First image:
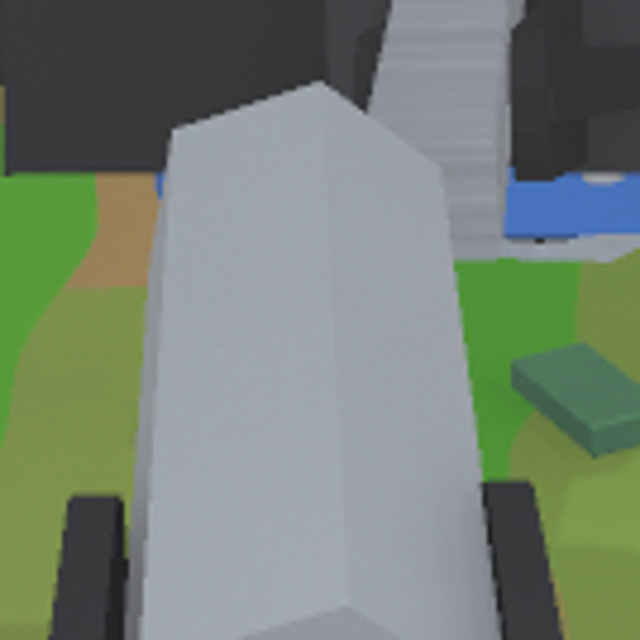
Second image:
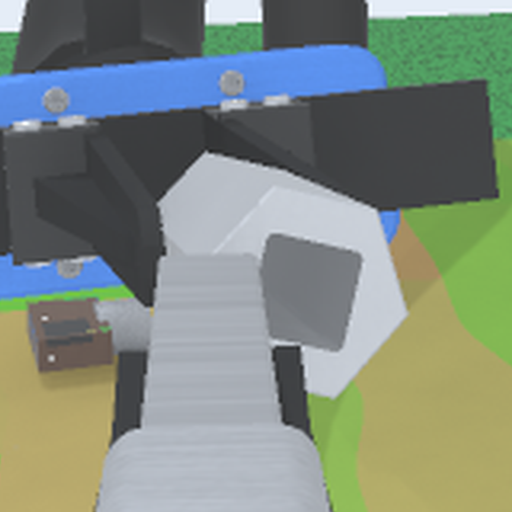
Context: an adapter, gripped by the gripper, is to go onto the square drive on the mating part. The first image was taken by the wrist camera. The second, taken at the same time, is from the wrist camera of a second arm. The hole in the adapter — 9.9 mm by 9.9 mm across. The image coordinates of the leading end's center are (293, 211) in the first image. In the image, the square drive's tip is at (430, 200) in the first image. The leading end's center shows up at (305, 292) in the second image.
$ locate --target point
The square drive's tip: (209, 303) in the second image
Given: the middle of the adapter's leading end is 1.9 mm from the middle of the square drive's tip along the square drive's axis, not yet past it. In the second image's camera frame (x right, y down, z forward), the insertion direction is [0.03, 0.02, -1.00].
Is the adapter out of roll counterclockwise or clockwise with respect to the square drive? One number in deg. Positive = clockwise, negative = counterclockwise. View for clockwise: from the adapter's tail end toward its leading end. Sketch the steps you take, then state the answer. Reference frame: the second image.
Across its leading end, its midline runs from (283, 388) to (326, 198)
Matched to the square drive, that would run from (308, 390) to (302, 195)
So it's rolled about 15° counterclockwise
Answer: -15

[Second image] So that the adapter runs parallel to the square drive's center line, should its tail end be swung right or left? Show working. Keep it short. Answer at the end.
Leading end at (305, 292)
30 mm back along its center line: (253, 252)
If it were straight, that would be at (287, 223)
The difference has a component of 37.8 px left
At about 8.54 px/mm, that's 37.8 / 8.54 = 4.4 mm
Its tail end leans asin(4.4 / 30) = 8° that way, so its leading end points right
Answer: right

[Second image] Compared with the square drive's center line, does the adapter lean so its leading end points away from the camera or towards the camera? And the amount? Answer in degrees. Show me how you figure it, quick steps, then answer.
Leading end at (305, 292)
30 mm back along its center line: (253, 252)
If it were straight, that would be at (287, 223)
The difference has a component of 22.2 px away from the camera
At about 8.5 px/mm, that's 22.2 / 8.5 = 2.6 mm
Its tail end leans asin(2.6 / 30) = 5° that way, so its leading end points towards the camera
Answer: towards, 5°
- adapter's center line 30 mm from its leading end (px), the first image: (301, 503)
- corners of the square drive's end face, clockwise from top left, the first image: (358, 140), (495, 138), (502, 260), (367, 261)
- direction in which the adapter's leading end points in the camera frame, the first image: [-0.03, -0.42, 0.91]
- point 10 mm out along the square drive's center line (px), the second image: (208, 276)
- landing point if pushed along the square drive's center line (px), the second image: (306, 297)
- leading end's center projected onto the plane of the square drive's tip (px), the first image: (297, 198)
